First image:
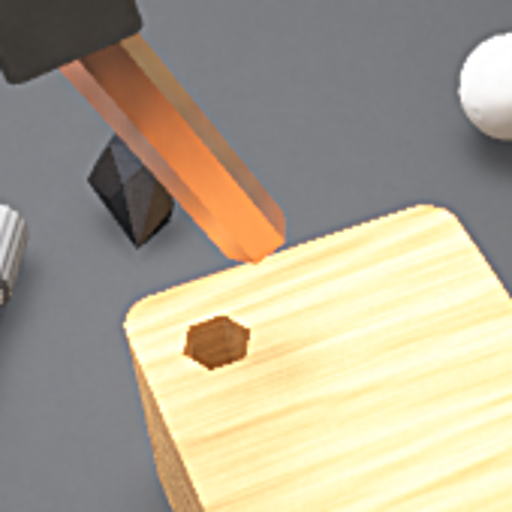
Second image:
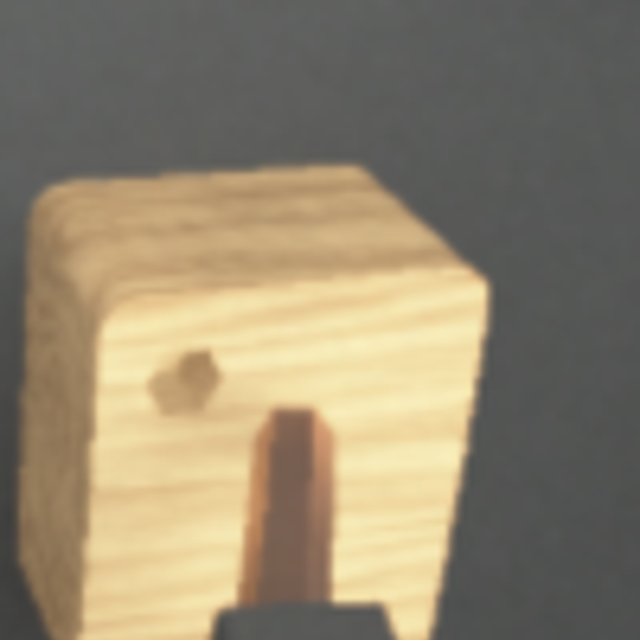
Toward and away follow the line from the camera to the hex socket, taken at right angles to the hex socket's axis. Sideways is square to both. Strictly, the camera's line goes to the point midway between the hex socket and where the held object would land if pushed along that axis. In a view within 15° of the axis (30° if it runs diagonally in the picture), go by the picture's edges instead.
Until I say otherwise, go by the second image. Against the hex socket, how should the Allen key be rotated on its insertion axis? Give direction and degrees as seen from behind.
Clockwise 8°
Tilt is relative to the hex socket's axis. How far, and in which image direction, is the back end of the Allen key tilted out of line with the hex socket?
19° to the left
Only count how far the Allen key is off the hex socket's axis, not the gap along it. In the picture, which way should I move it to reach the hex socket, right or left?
left
